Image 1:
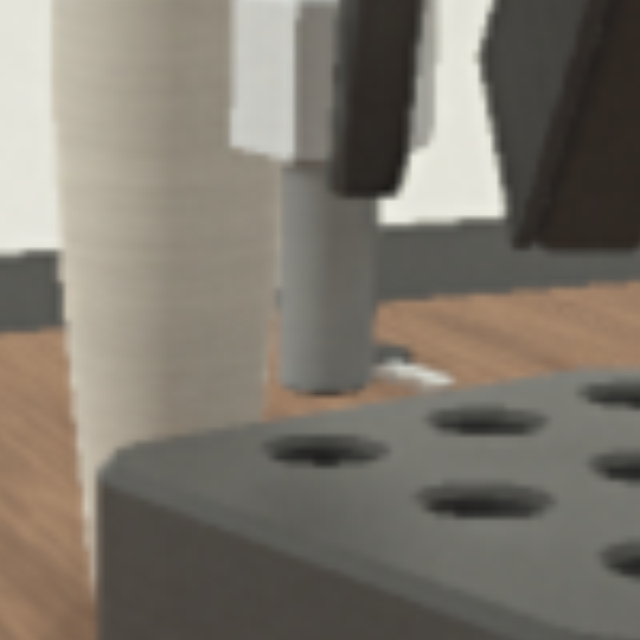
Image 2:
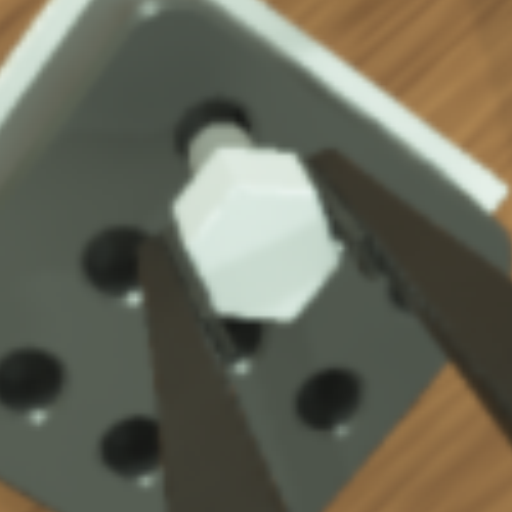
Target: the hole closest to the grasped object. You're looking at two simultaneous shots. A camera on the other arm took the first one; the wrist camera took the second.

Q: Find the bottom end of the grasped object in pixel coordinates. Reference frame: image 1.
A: [325, 384]
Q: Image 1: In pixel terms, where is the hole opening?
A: [323, 449]
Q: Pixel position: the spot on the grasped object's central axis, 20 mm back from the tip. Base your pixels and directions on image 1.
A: [330, 190]
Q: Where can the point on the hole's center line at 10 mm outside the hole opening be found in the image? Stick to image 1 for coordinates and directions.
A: [325, 355]
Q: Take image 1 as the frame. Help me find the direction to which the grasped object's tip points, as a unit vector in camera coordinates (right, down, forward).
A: [0.04, 0.92, 0.39]
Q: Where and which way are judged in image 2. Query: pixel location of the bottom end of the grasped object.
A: [221, 154]
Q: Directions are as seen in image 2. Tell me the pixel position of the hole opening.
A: [217, 139]
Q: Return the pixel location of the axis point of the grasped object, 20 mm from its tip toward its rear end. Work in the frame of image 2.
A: [241, 200]
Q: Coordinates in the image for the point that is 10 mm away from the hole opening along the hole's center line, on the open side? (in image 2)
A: [230, 158]
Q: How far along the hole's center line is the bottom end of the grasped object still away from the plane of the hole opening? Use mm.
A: 7 mm
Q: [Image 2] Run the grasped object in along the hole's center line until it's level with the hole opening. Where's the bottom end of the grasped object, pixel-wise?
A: [211, 140]
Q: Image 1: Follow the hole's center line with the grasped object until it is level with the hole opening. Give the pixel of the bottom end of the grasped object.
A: [323, 451]
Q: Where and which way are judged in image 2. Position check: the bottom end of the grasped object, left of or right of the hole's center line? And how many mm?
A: 1 mm left
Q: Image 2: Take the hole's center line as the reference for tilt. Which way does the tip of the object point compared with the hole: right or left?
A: Right
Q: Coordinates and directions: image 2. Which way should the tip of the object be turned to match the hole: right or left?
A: Left
